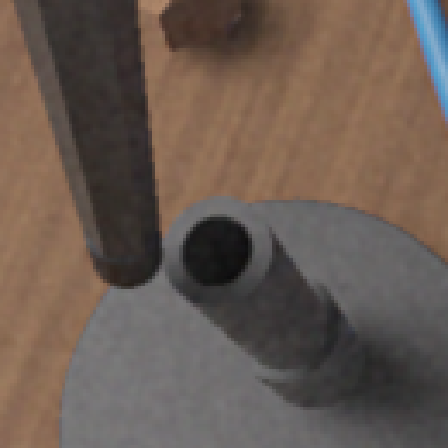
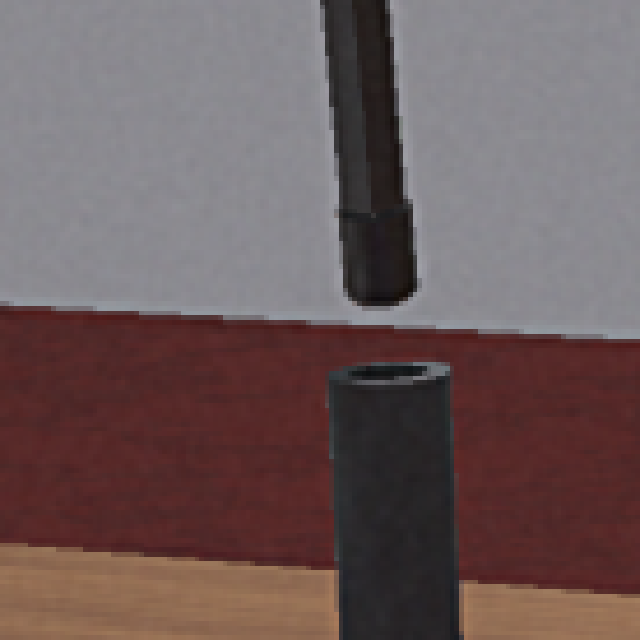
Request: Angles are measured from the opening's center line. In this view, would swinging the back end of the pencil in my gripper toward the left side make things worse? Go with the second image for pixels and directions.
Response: Yes

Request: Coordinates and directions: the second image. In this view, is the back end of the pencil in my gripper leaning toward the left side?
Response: Yes

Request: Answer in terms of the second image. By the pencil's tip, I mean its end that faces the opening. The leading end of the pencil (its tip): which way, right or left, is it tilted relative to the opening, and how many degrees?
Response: Right, 2°

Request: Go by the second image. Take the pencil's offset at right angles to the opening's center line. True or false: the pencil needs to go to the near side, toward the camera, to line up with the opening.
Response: True

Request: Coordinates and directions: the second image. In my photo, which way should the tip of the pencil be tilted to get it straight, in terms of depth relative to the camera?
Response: Toward the camera

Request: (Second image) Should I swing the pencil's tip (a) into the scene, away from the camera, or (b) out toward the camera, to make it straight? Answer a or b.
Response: b

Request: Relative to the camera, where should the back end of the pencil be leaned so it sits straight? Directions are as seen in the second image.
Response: Away from the camera
